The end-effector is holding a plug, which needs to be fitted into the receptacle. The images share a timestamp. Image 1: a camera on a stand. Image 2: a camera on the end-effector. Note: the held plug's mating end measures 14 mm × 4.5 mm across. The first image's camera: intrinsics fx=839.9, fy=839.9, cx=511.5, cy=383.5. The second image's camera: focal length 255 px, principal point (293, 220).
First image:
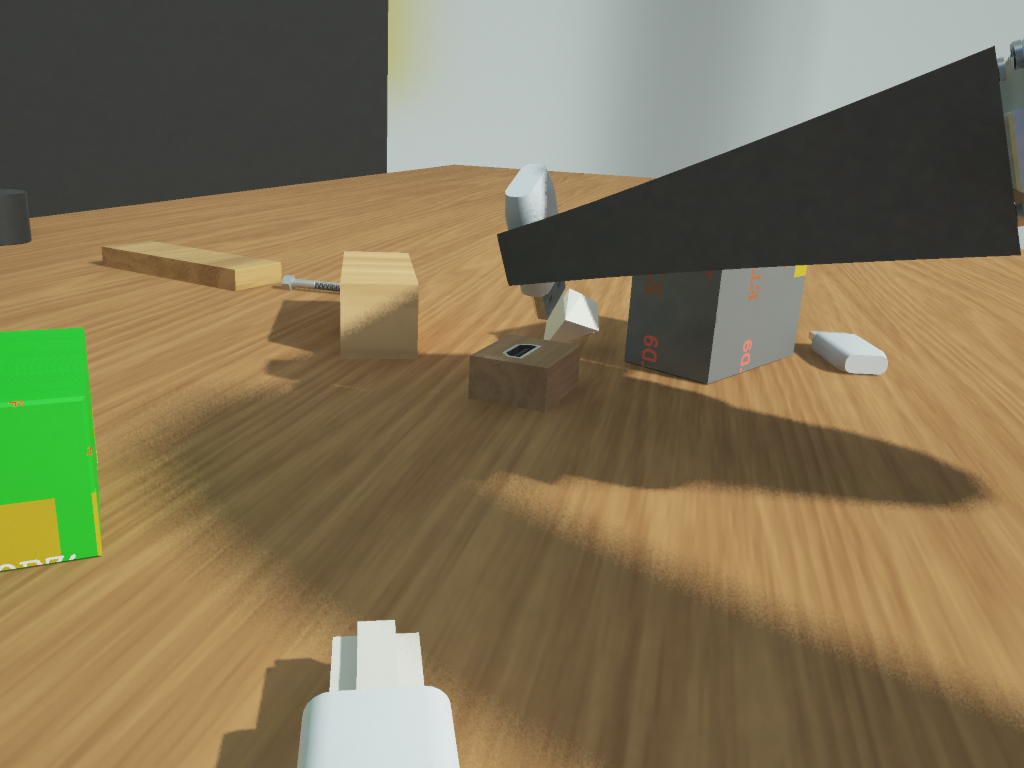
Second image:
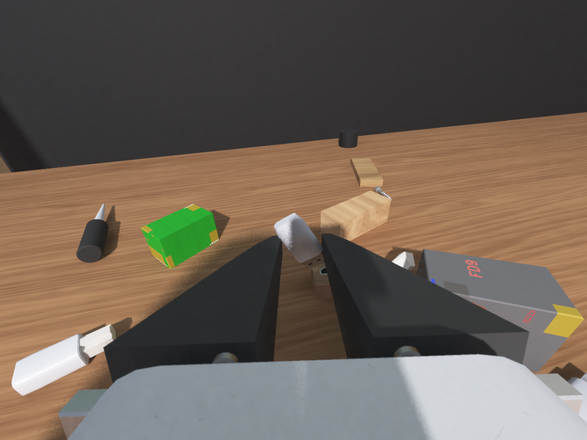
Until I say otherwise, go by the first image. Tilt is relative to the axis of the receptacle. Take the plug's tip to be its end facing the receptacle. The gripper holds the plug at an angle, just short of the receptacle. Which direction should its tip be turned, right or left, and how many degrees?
Left, 12 degrees
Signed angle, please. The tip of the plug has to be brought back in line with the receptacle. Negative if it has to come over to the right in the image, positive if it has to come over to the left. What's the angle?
12°
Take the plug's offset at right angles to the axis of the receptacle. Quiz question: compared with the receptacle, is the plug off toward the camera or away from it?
Toward it
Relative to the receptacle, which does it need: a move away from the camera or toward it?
away
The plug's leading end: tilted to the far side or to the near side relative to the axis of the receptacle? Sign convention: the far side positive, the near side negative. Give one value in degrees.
27
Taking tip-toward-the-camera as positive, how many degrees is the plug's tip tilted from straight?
-27 degrees
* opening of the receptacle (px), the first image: (520, 350)
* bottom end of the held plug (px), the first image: (549, 303)
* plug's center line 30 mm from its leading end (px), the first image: (531, 209)
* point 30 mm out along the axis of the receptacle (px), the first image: (526, 248)
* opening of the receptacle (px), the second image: (331, 270)
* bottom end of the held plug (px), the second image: (317, 264)
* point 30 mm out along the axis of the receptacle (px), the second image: (332, 236)
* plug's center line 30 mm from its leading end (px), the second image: (292, 230)
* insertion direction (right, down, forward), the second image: [0.04, 0.85, 0.53]
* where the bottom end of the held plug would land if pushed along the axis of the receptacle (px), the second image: (317, 283)
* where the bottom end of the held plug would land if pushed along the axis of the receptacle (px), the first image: (545, 366)
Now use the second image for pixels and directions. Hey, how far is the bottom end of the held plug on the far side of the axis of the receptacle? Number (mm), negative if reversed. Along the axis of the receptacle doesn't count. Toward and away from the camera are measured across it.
-13.9
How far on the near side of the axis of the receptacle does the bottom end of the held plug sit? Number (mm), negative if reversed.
13.9
